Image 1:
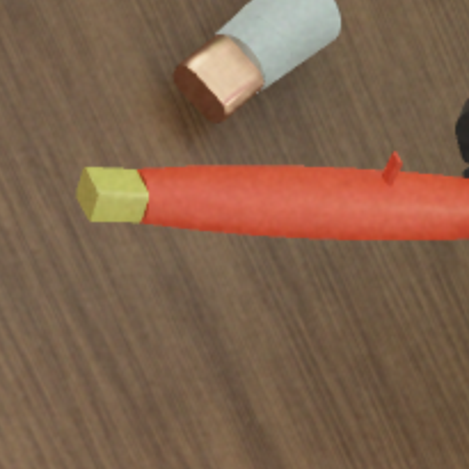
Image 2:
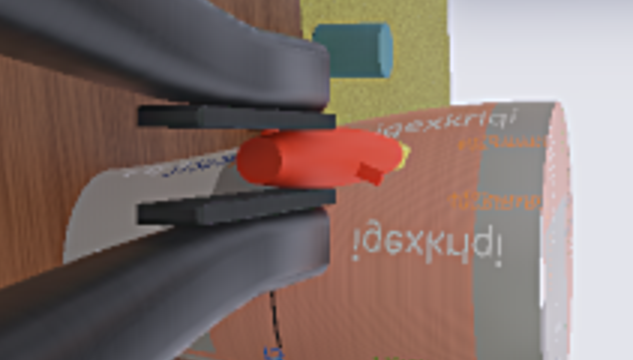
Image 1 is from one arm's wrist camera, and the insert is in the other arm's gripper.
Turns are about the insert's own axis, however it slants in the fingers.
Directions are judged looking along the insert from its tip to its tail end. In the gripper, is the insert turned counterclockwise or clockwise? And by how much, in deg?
Counterclockwise, 24 degrees
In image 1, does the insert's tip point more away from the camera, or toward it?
Toward
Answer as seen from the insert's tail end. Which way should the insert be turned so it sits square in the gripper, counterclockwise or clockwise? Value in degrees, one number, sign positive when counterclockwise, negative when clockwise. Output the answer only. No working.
+24
